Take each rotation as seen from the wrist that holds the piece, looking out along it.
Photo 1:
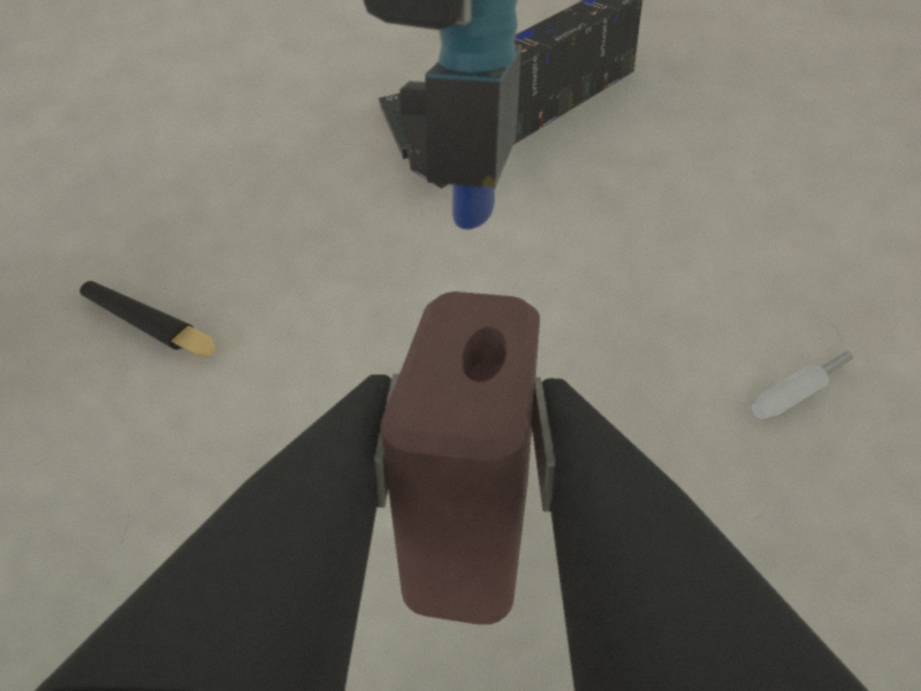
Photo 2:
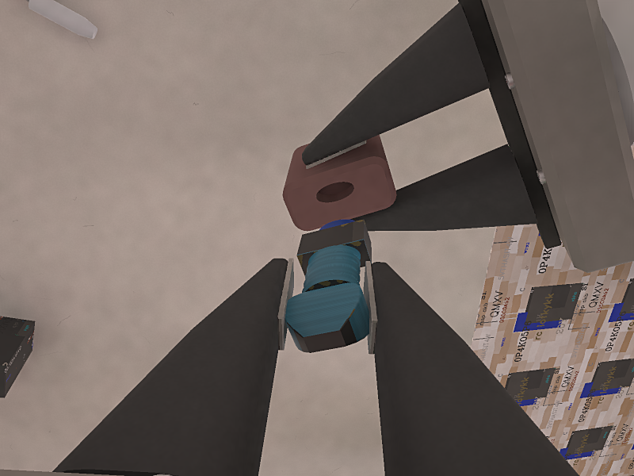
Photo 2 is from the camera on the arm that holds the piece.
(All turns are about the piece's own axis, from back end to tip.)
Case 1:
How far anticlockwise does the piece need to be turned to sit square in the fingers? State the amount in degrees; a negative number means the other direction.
-19

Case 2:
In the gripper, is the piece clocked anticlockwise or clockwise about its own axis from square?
anticlockwise

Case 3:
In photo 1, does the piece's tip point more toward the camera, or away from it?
away

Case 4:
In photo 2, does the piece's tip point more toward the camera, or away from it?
away
